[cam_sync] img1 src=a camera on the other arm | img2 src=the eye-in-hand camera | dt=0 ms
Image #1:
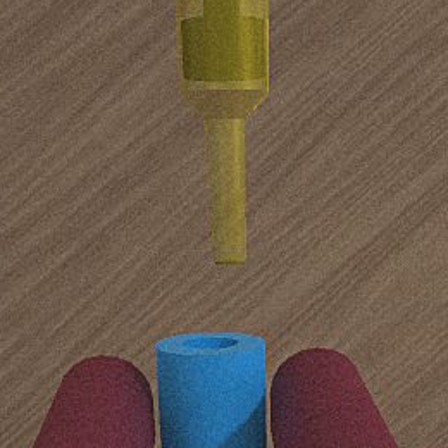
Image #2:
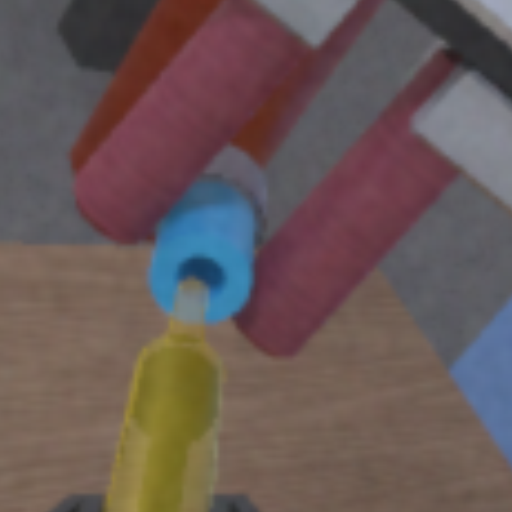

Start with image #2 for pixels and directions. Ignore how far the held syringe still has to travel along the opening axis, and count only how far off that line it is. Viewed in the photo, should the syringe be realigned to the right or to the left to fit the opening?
Right
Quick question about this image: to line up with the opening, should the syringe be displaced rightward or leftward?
It should be displaced rightward.
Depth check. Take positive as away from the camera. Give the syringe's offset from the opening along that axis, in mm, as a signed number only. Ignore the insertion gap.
-4
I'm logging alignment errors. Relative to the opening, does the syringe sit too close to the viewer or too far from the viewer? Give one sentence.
It sits too close to the viewer.
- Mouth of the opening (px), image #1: x=210, y=343
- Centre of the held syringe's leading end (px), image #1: x=229, y=262
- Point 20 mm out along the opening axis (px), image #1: x=204, y=189
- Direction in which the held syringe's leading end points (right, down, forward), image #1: [0.02, 0.95, 0.32]
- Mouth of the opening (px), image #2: x=200, y=279
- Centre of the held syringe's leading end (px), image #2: x=192, y=291
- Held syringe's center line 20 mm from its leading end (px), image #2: x=180, y=372
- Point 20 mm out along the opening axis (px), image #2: x=188, y=353
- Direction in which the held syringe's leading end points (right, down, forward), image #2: [-0.01, -0.34, 0.94]
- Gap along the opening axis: 11 mm
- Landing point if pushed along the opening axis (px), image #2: x=198, y=254
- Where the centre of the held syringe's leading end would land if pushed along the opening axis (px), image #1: x=231, y=347
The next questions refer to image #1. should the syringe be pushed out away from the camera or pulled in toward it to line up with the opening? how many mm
pushed out away from the camera, 3 mm
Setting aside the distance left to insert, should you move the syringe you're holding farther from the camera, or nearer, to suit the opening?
Farther
